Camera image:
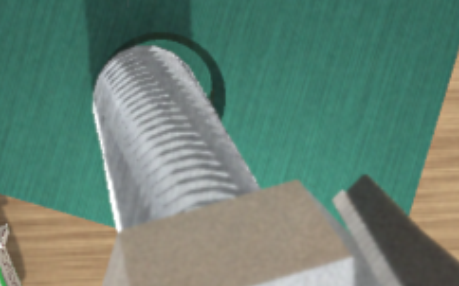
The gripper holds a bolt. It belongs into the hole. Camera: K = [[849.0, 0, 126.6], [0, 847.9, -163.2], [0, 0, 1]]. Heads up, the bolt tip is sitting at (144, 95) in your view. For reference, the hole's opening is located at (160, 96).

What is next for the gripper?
Swing the bolt's back end 6° left, pivoting on its tip. Shift the bolt 3.0 mm right and 1.0 mm to the far side. Then push it straight in.
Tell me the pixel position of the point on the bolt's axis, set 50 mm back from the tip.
(192, 219)
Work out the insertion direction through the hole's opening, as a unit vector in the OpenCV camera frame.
[0.00, 0.00, 1.00]
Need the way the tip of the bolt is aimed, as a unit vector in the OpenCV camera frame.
[-0.10, -0.02, 0.99]
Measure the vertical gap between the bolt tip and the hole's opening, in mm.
1.1 mm
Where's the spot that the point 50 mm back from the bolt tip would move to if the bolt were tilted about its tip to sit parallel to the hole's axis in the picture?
(154, 213)
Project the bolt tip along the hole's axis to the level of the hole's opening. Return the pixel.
(144, 93)
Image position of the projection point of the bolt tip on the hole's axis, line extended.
(161, 98)
